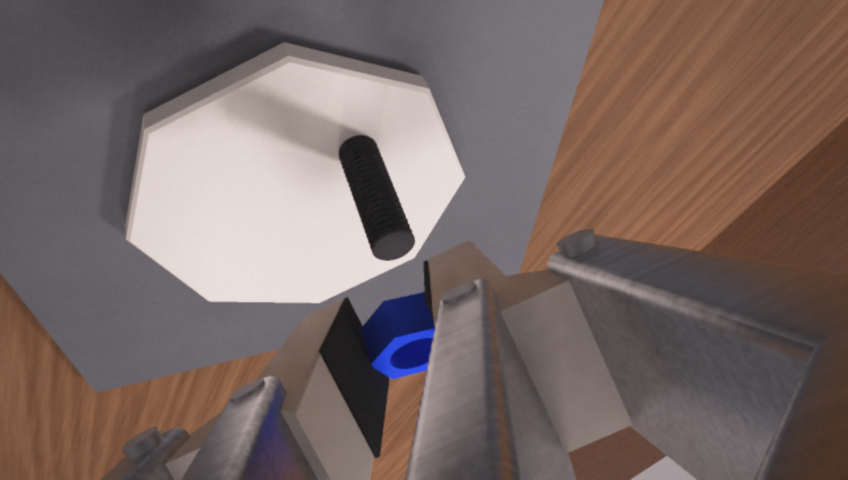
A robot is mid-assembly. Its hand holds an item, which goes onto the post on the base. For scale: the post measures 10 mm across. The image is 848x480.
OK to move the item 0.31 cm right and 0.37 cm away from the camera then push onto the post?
No. That move goes the wrong way. Move the item 0.31 cm right and 0.37 cm toward the camera. Then slide it straight on.
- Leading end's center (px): (404, 318)
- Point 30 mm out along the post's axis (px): (440, 369)
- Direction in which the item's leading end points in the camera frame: [-0.30, -0.74, 0.60]
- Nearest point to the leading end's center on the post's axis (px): (415, 303)
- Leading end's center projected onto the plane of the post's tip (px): (384, 261)
